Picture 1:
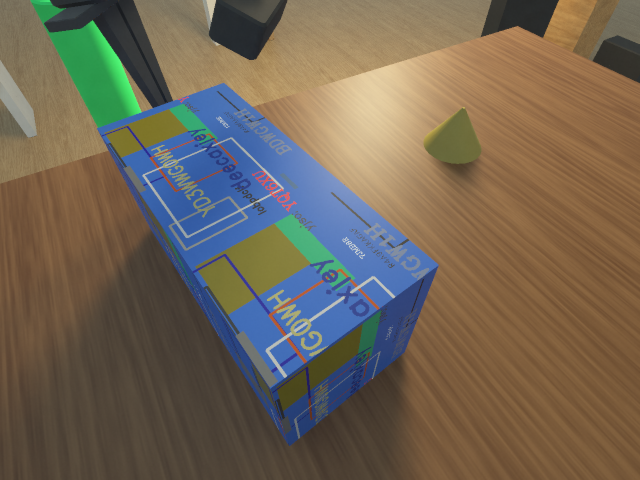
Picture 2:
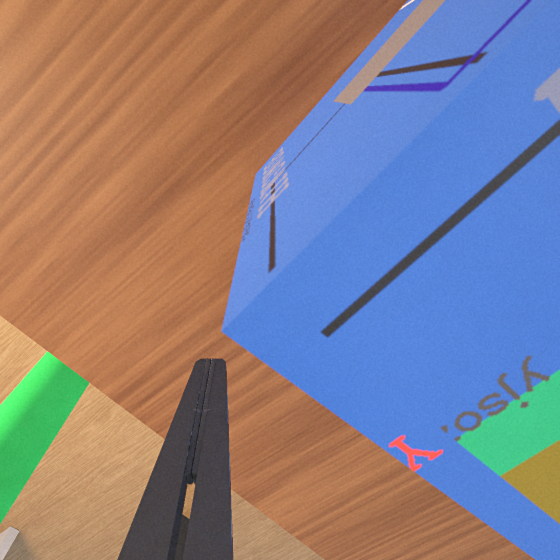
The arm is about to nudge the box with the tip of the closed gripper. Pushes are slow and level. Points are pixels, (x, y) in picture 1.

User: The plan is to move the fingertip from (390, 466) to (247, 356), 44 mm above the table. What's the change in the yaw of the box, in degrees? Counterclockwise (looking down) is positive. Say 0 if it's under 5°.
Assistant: -15
